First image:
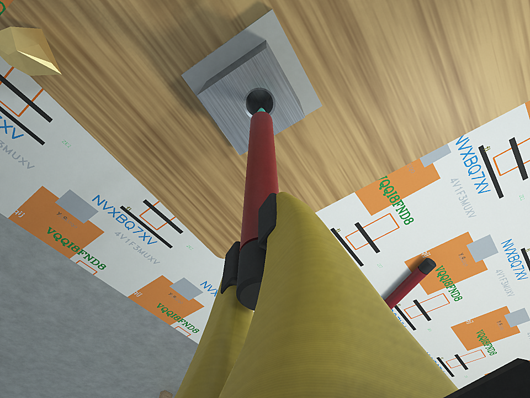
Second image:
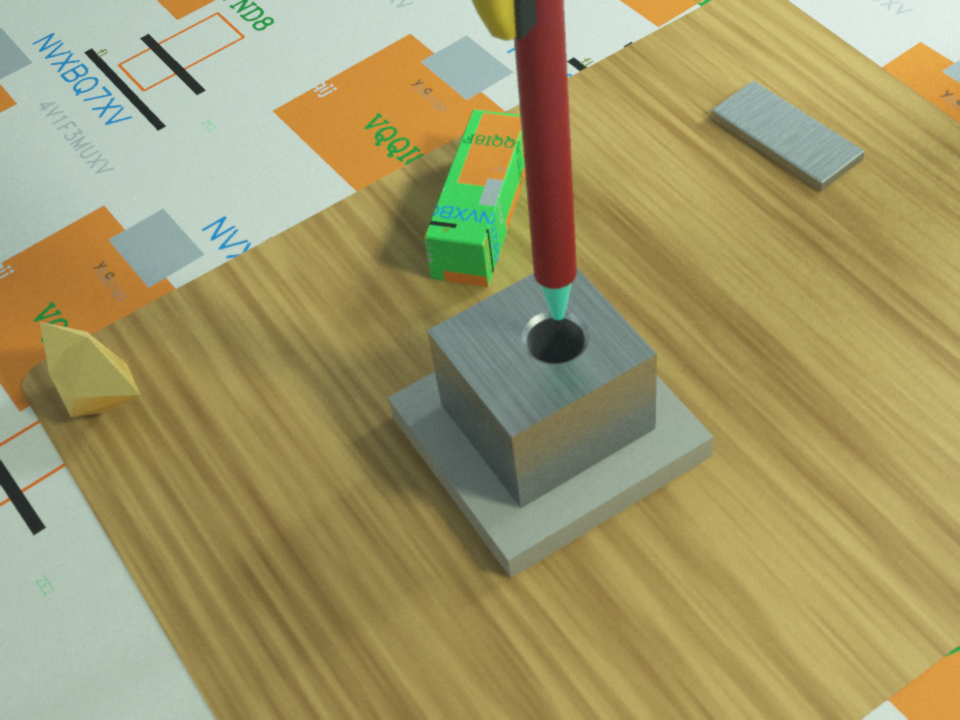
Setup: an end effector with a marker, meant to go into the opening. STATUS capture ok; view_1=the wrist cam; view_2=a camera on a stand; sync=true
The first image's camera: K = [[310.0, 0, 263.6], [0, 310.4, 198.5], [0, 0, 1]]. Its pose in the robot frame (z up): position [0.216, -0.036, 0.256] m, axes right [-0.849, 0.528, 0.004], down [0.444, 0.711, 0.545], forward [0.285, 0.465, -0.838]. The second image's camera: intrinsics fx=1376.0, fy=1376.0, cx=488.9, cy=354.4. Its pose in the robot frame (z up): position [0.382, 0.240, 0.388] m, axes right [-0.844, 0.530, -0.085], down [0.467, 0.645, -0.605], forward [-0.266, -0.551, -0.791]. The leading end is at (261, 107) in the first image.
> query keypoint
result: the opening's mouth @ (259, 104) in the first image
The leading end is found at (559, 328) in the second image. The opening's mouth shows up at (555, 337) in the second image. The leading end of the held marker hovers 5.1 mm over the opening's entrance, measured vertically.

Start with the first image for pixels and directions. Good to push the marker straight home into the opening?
Yes. It's lined up and straight, so push it straight in.
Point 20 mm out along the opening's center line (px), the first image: (259, 114)
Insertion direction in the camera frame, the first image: [0.00, -0.55, 0.84]
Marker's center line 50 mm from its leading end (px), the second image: (551, 217)
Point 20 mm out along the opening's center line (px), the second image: (552, 296)
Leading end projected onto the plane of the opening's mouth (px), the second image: (559, 339)
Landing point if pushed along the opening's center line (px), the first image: (261, 105)
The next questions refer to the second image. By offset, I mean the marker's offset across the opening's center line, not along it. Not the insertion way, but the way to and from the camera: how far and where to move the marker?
0.8 mm farther from the camera
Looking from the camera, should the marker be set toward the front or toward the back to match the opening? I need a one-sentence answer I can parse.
It should be set toward the back.
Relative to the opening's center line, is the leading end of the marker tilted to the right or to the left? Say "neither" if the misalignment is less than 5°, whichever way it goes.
neither
